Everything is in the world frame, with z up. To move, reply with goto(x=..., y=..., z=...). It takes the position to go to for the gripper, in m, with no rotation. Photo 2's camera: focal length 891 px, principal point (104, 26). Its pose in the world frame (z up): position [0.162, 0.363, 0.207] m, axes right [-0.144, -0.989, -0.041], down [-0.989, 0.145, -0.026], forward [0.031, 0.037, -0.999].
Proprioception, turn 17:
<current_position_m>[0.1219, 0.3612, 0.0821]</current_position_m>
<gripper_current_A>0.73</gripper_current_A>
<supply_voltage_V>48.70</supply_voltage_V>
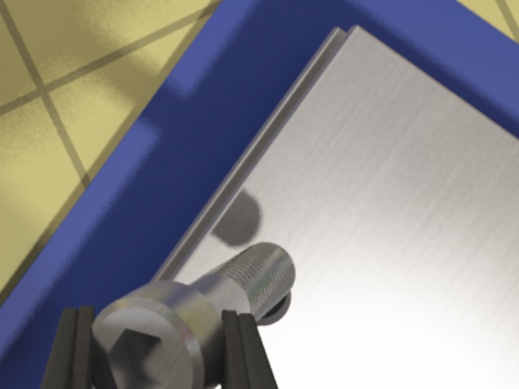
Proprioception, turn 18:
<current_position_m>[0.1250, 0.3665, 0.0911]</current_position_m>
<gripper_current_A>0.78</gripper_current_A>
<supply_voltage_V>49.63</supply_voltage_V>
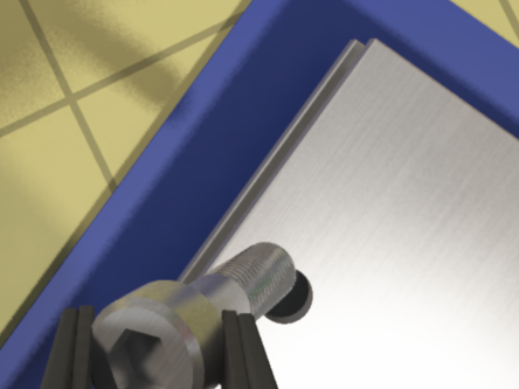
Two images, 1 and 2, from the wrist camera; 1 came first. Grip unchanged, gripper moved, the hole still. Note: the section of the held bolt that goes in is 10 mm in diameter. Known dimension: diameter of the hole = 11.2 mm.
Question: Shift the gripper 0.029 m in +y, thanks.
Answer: goto(x=0.1250, y=0.3955, z=0.0911)
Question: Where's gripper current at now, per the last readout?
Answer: 0.78 A
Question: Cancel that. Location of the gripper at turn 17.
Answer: [0.1219, 0.3612, 0.0821]
